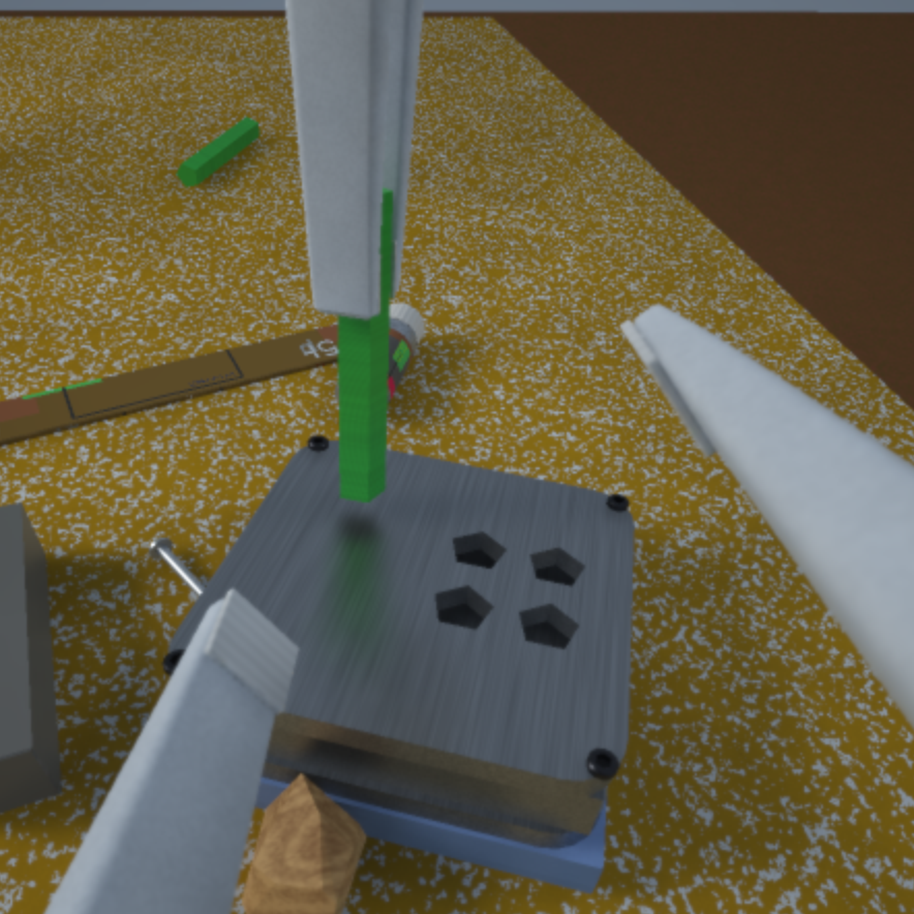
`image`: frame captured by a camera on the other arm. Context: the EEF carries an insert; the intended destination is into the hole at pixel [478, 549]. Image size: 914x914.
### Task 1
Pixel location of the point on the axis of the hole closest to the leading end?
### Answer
(481, 530)
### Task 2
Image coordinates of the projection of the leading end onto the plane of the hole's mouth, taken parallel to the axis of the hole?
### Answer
(359, 509)
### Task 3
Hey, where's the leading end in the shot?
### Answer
(360, 490)
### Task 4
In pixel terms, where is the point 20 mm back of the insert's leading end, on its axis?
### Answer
(360, 428)
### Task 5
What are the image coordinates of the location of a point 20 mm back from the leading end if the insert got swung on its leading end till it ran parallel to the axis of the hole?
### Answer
(361, 431)
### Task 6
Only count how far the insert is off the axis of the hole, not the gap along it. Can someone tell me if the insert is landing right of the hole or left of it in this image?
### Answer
It's landing left of it.
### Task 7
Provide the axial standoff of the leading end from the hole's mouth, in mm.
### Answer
7.2
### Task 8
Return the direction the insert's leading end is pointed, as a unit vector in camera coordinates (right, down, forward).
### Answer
[-0.06, 0.83, 0.55]
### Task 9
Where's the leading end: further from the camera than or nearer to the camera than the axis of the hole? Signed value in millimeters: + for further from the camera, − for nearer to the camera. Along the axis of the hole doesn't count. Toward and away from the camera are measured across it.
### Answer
13.3
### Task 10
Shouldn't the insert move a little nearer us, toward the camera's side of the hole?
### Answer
Yes
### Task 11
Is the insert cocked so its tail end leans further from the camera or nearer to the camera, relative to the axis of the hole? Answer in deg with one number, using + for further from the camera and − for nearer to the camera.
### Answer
5
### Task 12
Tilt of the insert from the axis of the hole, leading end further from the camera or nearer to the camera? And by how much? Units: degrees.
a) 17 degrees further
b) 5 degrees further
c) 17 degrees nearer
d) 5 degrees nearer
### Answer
d
